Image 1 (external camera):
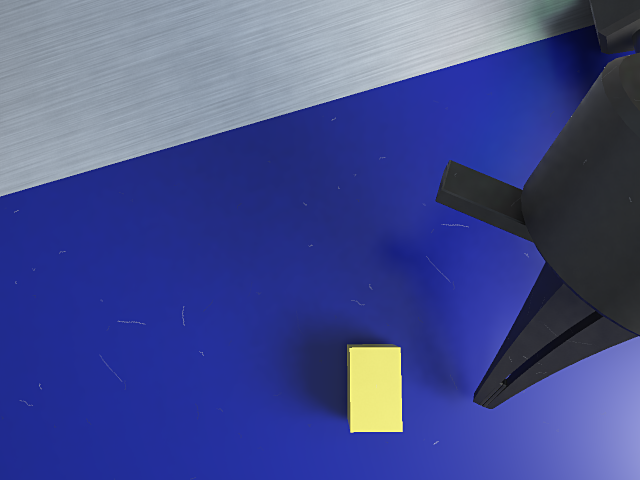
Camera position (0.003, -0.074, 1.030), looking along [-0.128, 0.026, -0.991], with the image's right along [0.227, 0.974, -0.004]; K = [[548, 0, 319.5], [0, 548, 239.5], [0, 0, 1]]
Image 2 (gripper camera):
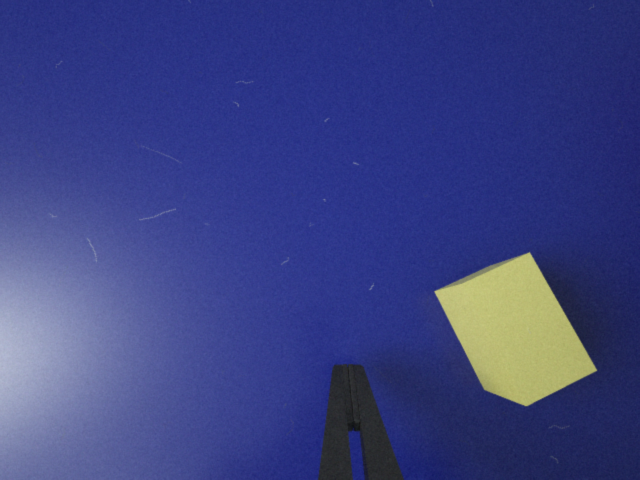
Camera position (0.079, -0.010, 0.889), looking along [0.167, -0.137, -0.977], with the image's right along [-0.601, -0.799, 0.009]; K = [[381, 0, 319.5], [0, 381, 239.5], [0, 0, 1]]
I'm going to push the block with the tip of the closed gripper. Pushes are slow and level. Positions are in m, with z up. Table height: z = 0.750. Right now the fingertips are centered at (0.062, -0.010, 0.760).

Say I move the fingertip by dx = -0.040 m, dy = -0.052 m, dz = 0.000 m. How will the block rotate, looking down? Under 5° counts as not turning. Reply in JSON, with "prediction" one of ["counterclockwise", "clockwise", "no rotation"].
{"prediction": "counterclockwise"}
